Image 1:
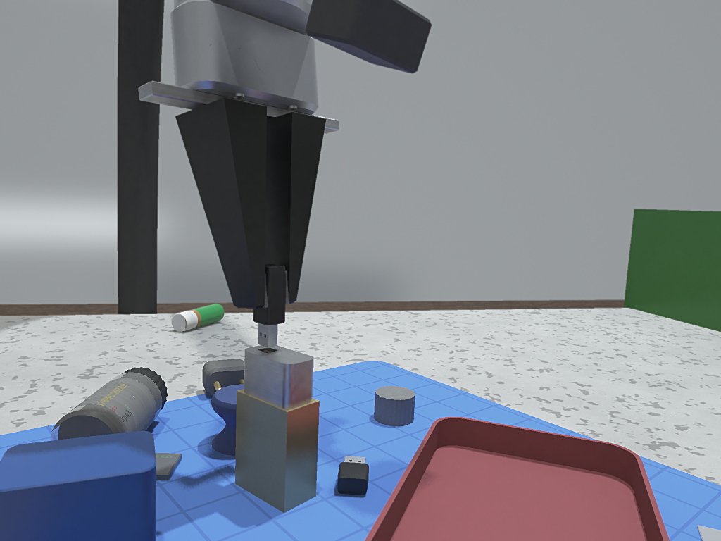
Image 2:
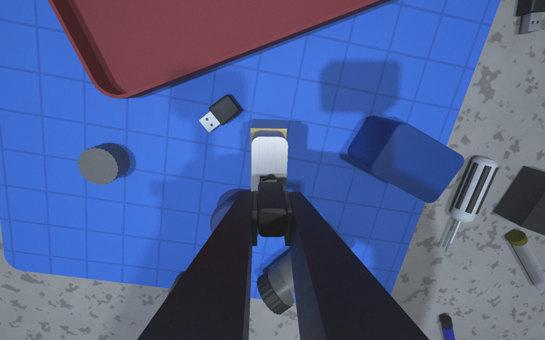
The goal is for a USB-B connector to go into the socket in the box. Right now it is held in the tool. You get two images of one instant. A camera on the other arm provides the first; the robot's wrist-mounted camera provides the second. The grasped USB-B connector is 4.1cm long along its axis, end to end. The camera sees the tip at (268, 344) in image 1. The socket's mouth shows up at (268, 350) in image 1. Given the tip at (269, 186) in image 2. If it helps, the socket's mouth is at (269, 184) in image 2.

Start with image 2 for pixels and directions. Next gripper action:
It's lined up and straight, so slide it straight in.
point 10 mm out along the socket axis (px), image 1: (268, 331)
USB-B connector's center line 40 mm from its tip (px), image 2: (272, 221)
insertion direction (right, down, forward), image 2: [-0.04, -0.29, 0.96]
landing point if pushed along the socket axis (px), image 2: (269, 184)
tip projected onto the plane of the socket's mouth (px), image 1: (268, 350)
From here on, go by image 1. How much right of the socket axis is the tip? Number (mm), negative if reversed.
0.0
